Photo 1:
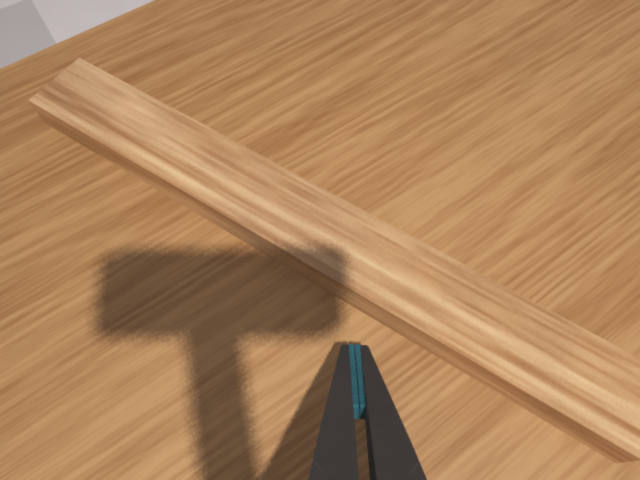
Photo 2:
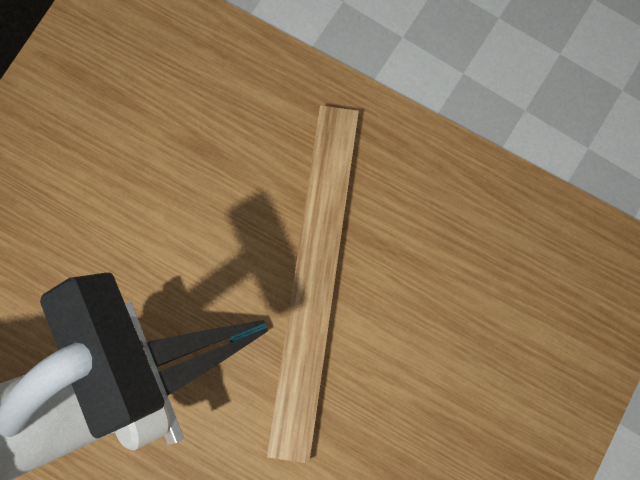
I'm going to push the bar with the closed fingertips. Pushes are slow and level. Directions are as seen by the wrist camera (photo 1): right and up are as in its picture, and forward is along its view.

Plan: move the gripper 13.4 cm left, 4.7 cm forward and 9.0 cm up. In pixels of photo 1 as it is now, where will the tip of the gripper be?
(29, 111)

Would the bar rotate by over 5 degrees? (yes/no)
no

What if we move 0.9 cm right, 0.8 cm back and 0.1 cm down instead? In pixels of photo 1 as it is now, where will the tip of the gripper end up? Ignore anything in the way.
(384, 357)

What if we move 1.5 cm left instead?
(307, 349)
